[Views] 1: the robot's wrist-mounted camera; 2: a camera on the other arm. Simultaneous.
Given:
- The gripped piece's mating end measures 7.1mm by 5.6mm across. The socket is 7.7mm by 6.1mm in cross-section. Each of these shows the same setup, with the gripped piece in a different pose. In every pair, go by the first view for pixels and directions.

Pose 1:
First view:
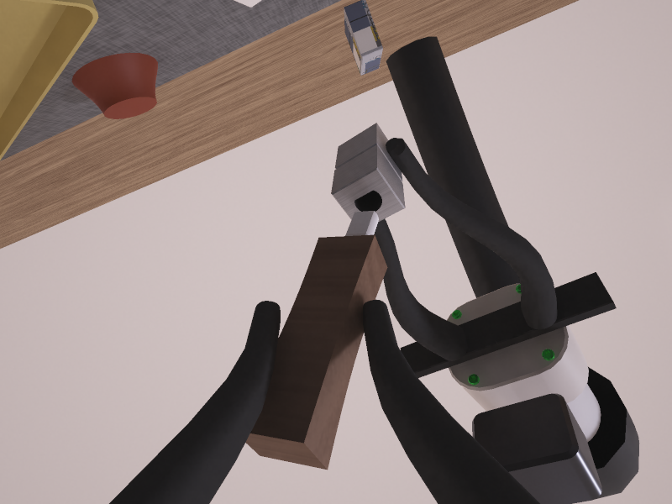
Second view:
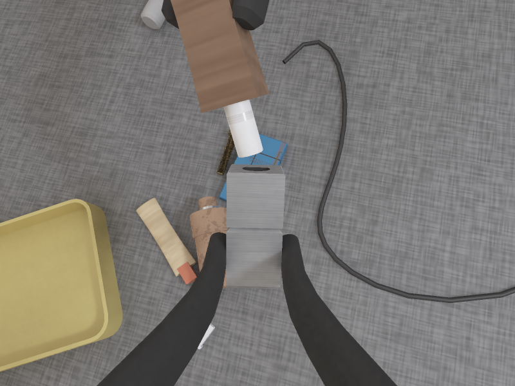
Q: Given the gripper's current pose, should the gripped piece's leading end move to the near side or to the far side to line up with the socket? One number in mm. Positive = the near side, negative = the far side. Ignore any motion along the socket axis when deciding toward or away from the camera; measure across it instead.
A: 2.3
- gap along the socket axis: 4.4 mm

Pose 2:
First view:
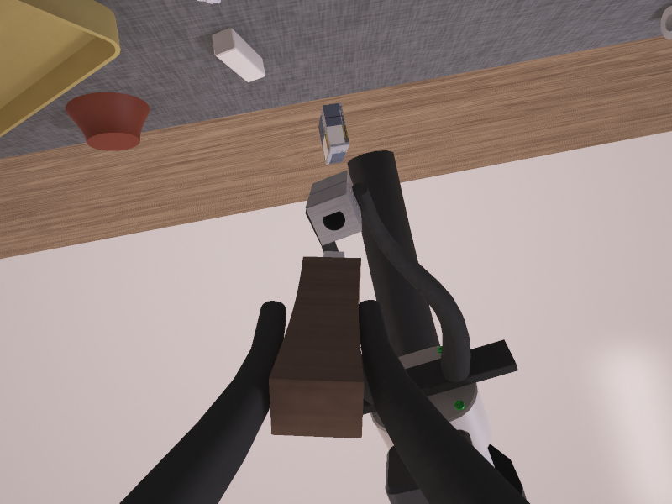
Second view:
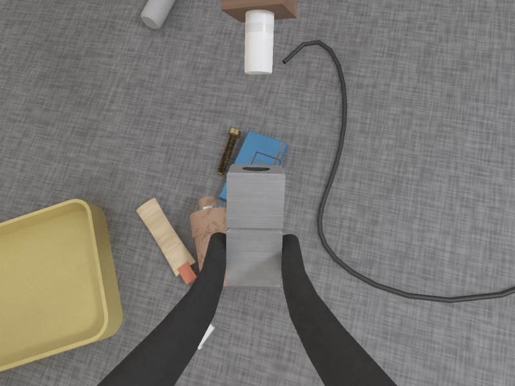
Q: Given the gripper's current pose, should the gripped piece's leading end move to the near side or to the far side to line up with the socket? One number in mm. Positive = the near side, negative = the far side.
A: 2.7
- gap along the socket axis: 25.3 mm

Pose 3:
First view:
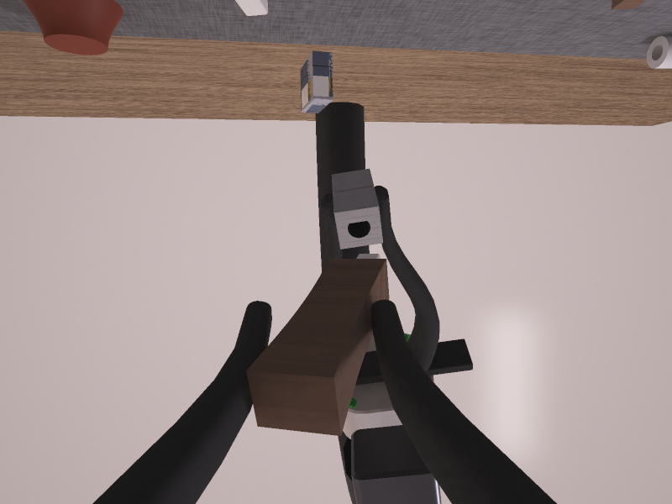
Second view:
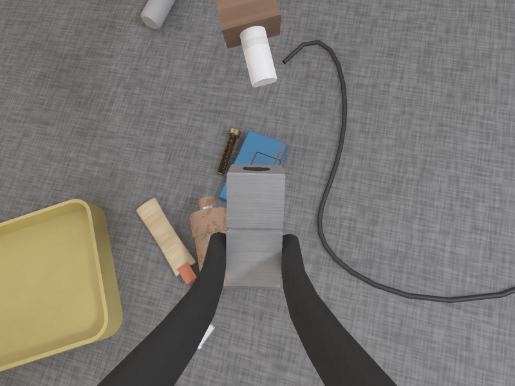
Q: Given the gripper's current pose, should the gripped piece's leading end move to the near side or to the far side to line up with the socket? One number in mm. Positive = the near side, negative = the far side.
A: -2.0
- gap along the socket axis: 23.4 mm

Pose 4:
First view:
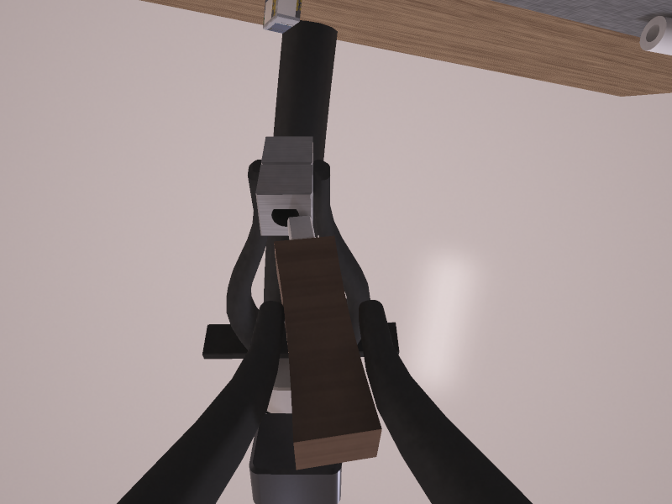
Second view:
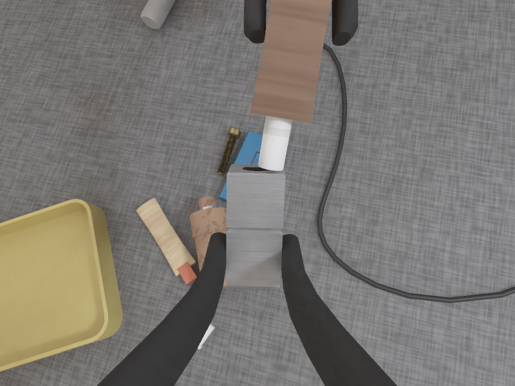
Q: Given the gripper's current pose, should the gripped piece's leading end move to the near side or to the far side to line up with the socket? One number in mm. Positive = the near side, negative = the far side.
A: 1.2
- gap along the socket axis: 0.6 mm
